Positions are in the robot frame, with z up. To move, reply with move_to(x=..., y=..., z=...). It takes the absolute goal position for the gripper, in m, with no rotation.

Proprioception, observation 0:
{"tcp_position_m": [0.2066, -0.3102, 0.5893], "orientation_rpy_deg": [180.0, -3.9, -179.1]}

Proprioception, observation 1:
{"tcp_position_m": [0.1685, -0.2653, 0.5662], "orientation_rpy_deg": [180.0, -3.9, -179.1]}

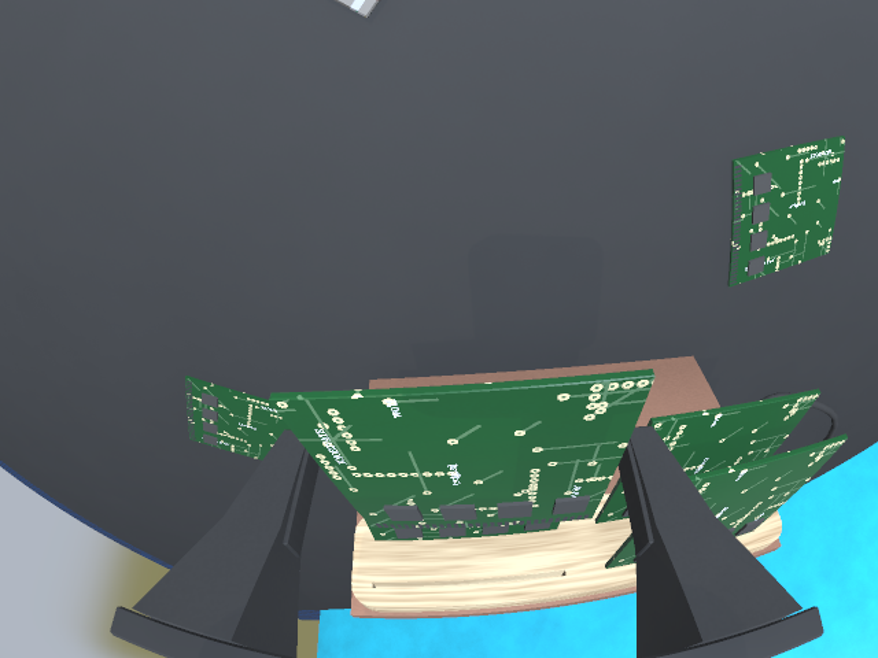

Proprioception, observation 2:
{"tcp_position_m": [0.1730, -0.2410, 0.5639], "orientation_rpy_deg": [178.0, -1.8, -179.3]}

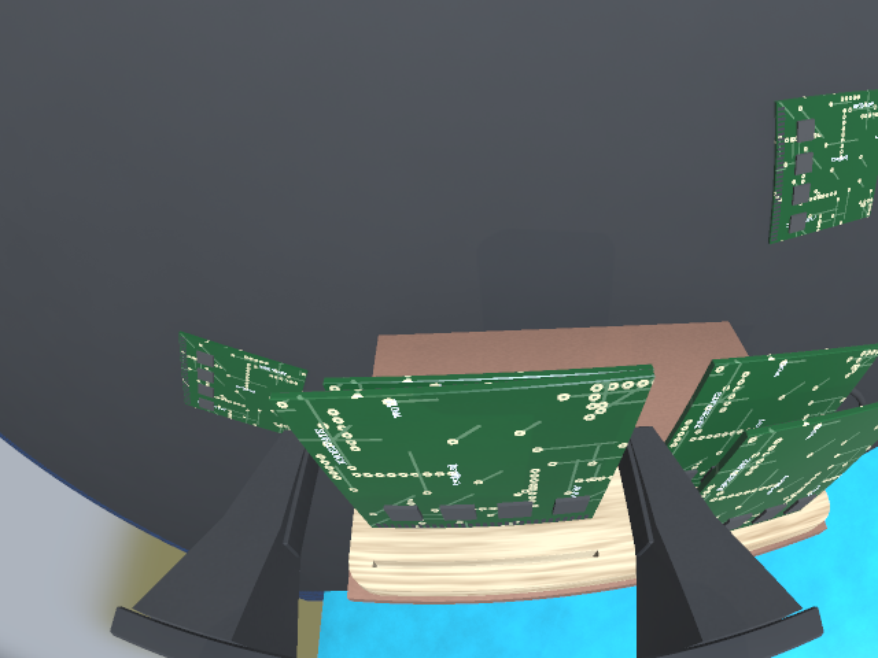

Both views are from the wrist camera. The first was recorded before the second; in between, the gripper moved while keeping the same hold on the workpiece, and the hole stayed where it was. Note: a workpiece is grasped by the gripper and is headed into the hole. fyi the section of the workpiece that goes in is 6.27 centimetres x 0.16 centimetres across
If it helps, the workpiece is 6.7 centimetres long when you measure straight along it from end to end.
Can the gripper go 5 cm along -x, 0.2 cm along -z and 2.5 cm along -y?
move_to(x=0.1230, y=-0.2660, z=0.5619)
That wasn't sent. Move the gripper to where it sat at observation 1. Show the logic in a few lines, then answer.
Now at [0.1730, -0.2410, 0.5639]
Move by [-0.0045, -0.0243, 0.0023]
x: 0.1730 - 0.0045 = 0.1685
y: -0.2410 - 0.0243 = -0.2653
z: 0.5639 + 0.0023 = 0.5662
Answer: move_to(x=0.1685, y=-0.2653, z=0.5662)
